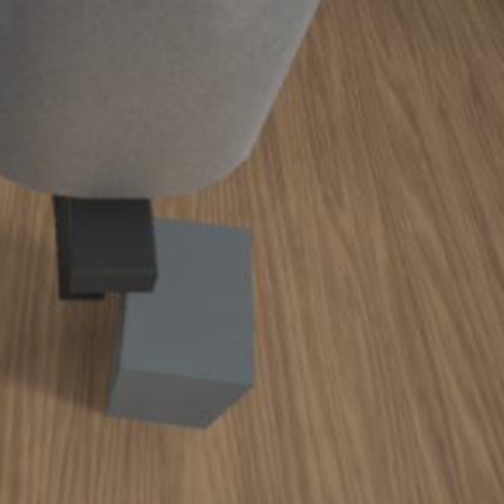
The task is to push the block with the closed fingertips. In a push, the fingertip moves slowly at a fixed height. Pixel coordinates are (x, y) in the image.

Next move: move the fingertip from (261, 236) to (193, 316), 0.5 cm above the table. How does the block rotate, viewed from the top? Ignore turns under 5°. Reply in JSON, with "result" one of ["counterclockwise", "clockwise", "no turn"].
{"result": "no turn"}
